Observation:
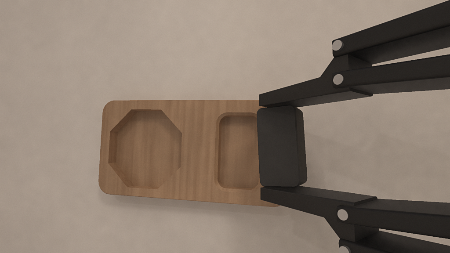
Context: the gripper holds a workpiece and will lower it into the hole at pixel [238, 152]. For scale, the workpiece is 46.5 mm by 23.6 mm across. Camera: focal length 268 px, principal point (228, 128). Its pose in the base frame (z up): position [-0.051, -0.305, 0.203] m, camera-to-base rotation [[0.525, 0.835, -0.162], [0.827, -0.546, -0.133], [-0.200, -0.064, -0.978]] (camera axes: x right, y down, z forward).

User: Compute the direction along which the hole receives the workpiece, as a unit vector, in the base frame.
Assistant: [0.00, 0.00, -1.00]
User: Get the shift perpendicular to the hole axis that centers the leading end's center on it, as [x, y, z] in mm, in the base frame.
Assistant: [-14.8, -30.5, 0.0]
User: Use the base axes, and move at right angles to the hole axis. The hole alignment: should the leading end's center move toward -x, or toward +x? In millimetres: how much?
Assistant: 14.8 mm -x
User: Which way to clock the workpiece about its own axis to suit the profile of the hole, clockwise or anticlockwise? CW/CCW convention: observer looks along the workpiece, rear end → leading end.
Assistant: Clockwise
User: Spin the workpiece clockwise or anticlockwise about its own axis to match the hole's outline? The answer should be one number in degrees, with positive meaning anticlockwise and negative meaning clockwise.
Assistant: -5
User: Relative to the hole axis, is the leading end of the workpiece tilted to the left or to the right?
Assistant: Right
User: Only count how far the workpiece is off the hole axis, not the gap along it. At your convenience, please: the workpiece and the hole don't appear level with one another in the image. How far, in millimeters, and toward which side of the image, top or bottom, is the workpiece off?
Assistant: Toward the top, 3.9 mm
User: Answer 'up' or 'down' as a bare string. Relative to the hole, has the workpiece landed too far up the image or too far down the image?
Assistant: up
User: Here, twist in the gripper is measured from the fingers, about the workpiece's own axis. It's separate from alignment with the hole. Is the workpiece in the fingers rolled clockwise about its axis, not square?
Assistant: No
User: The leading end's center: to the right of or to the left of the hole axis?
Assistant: Right
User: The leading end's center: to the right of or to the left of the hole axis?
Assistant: Right
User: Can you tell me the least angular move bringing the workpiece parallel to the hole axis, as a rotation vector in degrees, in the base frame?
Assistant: [-13, 9, 0]
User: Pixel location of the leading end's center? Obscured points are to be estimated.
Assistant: (286, 146)
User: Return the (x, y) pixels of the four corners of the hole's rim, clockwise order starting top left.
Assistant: (218, 114), (260, 115), (258, 190), (216, 188)
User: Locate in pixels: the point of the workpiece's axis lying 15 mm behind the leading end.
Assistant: (279, 146)
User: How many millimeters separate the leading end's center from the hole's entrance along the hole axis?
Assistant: Hard to tell from nearly end-on: about 10 to 30 mm. A look from the side would settle it.
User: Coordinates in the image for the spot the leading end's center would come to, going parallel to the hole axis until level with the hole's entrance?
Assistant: (286, 146)
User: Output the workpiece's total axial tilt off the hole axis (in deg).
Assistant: 16
